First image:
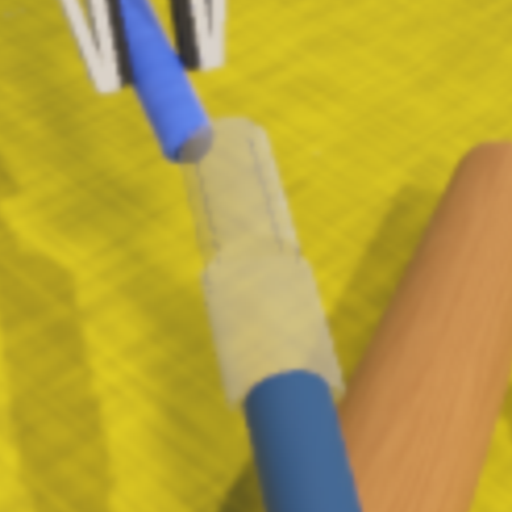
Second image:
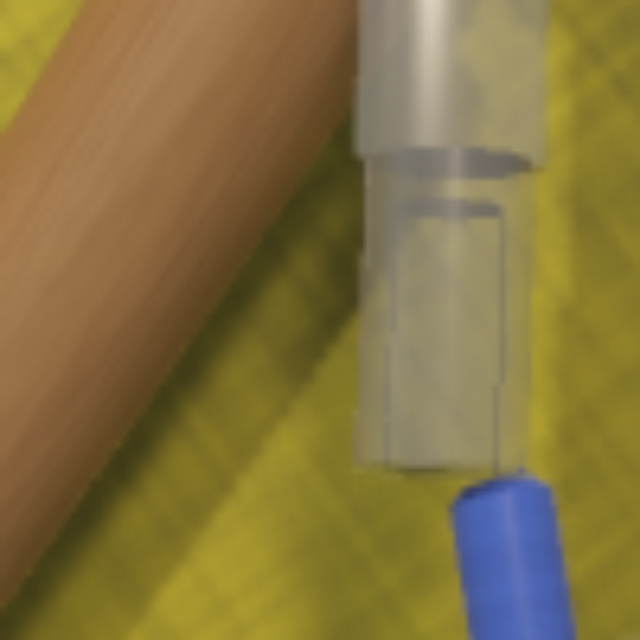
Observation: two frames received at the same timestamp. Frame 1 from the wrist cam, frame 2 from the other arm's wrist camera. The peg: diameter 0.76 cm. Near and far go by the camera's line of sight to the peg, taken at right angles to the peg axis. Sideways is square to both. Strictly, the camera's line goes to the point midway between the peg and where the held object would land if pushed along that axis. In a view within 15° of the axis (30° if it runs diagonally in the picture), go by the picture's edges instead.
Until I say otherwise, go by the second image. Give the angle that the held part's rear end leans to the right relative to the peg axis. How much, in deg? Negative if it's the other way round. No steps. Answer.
11
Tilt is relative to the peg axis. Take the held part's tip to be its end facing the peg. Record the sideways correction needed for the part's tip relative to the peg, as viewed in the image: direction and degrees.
Right, 11°
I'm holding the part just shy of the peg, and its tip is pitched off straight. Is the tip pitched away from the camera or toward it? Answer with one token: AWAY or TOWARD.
AWAY
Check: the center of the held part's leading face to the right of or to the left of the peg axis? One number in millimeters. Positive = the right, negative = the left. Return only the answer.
-4.0
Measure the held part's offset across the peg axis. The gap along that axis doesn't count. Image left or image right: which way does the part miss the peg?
Image left
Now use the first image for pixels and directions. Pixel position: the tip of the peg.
(192, 150)
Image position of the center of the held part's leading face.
(223, 151)
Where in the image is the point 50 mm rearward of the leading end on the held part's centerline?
(296, 440)
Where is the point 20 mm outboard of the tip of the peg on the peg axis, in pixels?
(243, 261)
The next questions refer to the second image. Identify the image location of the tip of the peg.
(498, 483)
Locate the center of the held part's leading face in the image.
(440, 473)
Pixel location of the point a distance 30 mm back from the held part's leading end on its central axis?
(453, 66)
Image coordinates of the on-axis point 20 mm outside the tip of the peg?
(453, 218)
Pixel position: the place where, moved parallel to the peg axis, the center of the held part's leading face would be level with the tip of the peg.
(443, 491)
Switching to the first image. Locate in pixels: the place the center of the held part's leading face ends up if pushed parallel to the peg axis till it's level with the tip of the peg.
(220, 144)
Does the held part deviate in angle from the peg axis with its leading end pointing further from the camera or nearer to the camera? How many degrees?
Further, 9 degrees
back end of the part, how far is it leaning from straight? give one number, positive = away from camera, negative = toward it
-9°
